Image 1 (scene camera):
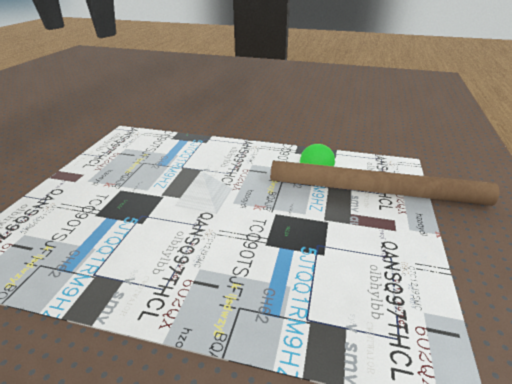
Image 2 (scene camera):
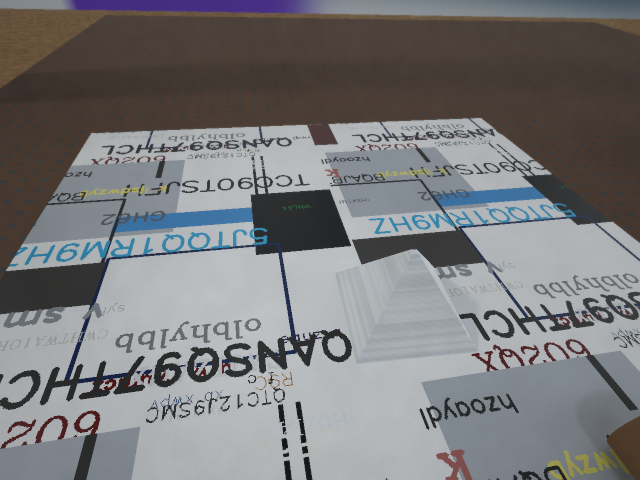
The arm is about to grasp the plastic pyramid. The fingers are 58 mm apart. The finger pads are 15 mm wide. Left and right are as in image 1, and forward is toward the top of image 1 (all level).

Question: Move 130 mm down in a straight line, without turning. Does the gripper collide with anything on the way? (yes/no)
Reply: no
